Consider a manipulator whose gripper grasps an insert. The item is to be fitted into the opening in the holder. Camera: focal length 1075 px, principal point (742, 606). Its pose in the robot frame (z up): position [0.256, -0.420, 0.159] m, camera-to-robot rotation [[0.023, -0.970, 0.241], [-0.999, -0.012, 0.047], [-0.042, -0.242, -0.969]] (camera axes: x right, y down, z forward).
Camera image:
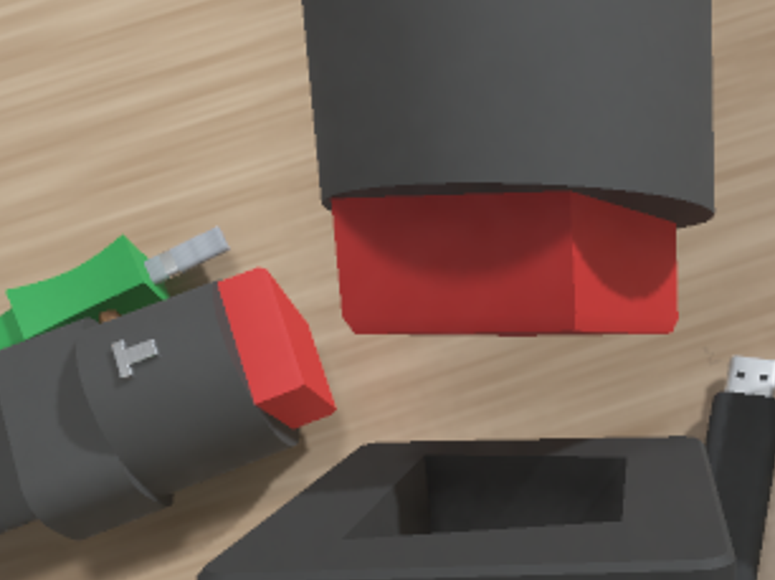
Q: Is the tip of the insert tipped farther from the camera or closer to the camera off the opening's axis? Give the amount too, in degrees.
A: 5.9° closer

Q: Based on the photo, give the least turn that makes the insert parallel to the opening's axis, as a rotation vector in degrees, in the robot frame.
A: [0, -6, -1]

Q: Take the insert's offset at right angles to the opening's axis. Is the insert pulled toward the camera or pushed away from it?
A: pushed

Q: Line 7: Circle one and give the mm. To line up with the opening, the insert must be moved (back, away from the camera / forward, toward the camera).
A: Forward, toward the camera, 9 mm

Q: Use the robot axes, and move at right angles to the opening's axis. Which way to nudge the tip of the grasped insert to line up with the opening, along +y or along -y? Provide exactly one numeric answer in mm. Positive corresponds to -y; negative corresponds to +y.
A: 0

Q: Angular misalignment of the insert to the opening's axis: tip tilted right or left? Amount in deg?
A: 0.8° left

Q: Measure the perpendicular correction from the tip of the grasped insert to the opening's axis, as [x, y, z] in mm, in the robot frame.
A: [-4.9, 0.2, 7.4]

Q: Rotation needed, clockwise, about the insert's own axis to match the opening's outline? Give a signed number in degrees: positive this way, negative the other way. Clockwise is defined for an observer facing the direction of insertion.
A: -21.6
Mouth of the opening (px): (508, 487)
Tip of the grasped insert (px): (535, 334)
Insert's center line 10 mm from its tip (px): (526, 171)
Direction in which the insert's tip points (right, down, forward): [0.01, 0.97, 0.23]
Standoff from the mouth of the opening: 8 mm
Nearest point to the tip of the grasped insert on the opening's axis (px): (497, 348)
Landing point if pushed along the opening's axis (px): (544, 458)
